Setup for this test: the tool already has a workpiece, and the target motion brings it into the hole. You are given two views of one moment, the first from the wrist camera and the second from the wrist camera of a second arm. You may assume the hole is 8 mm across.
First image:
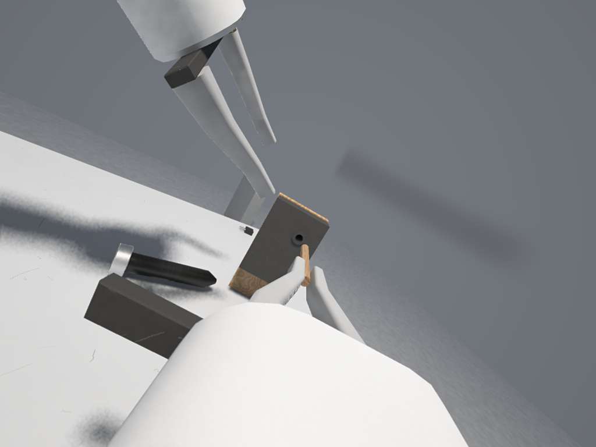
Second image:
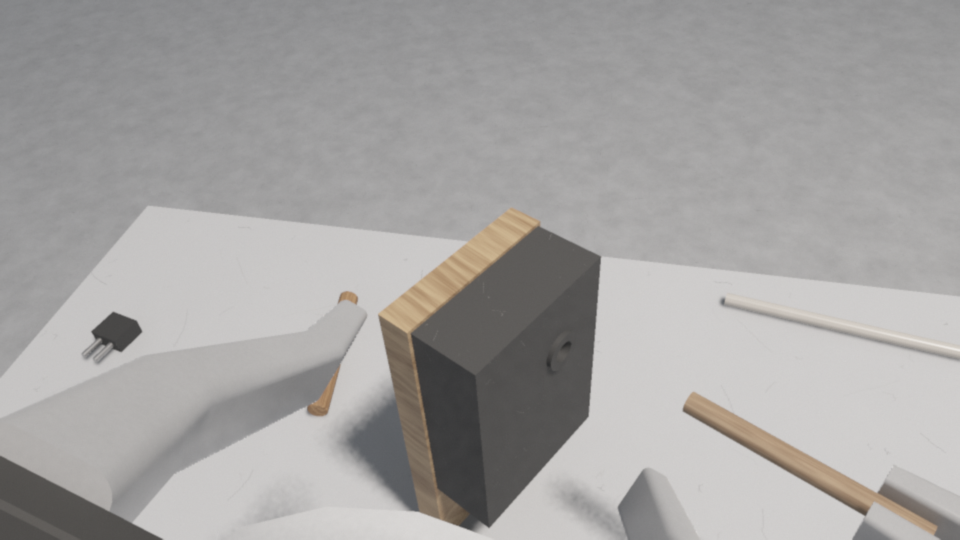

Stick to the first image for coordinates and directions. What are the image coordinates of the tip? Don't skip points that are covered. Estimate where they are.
(304, 248)
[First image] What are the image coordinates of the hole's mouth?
(299, 238)
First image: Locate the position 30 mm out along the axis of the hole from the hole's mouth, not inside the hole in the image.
(298, 246)
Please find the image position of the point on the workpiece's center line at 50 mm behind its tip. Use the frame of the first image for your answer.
(304, 270)
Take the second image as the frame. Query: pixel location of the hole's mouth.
(564, 351)
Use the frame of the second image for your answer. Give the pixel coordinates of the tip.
(688, 401)
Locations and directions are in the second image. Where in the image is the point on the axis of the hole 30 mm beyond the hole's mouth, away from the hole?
(644, 398)
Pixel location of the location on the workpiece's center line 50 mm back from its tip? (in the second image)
(860, 498)
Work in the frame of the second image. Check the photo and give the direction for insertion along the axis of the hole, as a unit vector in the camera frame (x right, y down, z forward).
[-0.75, -0.42, 0.51]
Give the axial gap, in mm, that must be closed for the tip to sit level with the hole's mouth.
42.3 mm
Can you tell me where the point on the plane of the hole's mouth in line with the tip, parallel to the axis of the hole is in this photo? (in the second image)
(570, 335)
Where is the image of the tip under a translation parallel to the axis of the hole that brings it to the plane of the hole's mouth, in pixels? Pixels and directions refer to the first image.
(304, 235)
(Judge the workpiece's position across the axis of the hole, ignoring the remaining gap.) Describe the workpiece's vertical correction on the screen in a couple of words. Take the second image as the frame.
Move it down
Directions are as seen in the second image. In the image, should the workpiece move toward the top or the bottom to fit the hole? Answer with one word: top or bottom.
bottom
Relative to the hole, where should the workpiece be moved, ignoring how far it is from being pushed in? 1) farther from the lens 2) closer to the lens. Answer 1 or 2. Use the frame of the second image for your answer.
1
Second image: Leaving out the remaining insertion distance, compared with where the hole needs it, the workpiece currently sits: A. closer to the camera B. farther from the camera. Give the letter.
A
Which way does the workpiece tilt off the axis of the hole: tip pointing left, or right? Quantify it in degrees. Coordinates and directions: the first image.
0°
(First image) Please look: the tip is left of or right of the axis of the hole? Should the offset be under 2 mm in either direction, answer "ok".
Right
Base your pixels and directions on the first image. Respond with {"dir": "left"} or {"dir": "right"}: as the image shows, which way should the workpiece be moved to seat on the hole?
{"dir": "left"}
